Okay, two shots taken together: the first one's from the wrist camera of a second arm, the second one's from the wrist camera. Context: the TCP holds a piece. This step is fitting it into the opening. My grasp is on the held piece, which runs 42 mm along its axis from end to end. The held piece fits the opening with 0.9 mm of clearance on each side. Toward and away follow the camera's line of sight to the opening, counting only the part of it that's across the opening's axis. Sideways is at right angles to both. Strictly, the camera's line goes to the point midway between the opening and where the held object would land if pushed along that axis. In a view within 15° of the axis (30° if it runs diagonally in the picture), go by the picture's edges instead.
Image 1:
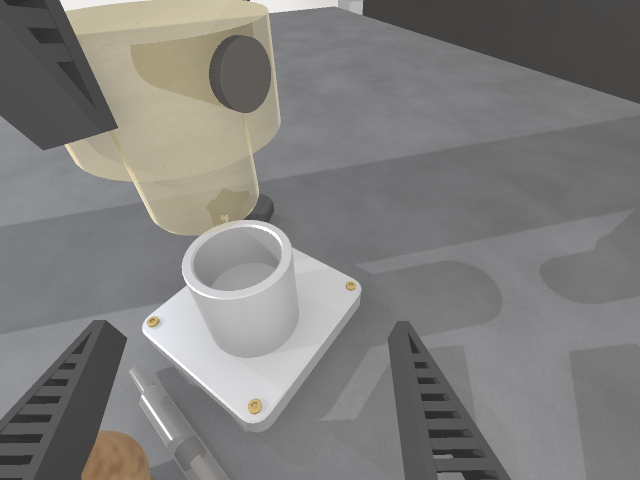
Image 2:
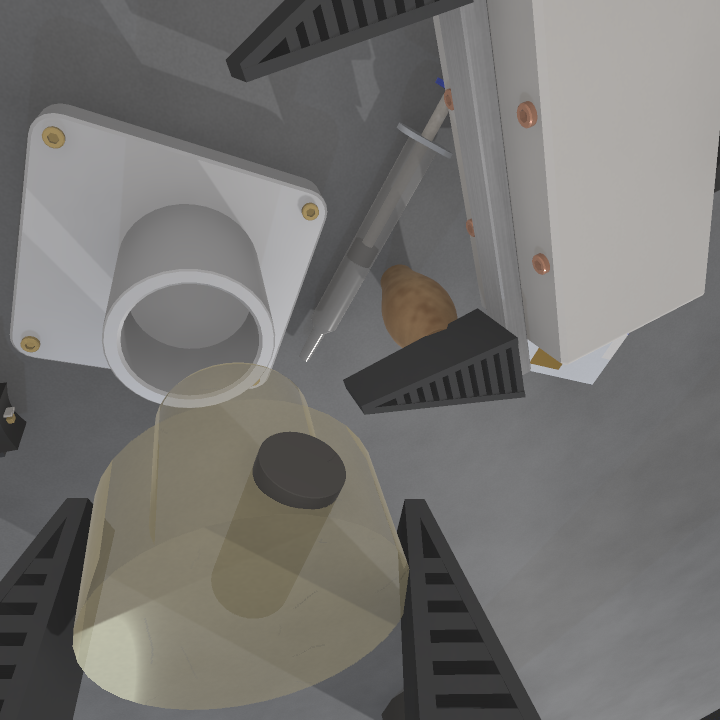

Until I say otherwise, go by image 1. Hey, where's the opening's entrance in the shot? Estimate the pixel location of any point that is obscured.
(237,254)
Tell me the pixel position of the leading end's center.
(207,201)
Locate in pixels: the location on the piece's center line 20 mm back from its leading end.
(184,132)
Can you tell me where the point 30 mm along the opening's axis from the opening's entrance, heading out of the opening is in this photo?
(217,182)
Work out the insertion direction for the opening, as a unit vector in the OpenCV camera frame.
[0.02, 0.72, 0.69]
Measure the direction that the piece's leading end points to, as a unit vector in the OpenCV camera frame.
[0.03, 0.72, 0.69]
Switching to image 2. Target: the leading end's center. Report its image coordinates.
(234,419)
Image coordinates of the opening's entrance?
(192,344)
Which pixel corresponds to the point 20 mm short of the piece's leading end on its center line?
(242,498)
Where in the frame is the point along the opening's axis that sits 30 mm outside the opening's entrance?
(194,431)
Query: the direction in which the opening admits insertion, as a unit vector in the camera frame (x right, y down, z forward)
[-0.25, -0.57, 0.79]
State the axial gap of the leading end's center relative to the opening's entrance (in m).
0.029
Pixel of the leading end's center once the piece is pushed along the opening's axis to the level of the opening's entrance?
(225,339)
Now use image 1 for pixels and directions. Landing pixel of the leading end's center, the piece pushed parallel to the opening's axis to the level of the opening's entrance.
(229,270)
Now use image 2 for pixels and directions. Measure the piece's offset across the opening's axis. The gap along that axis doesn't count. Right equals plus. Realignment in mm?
-8 mm
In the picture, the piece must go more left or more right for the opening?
More left
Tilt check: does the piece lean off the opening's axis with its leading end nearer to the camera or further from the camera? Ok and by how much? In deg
1° nearer
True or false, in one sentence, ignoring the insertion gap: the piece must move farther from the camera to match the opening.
True, it must move farther from the camera.
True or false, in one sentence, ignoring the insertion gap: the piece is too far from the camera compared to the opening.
False, it is not too far from the camera.
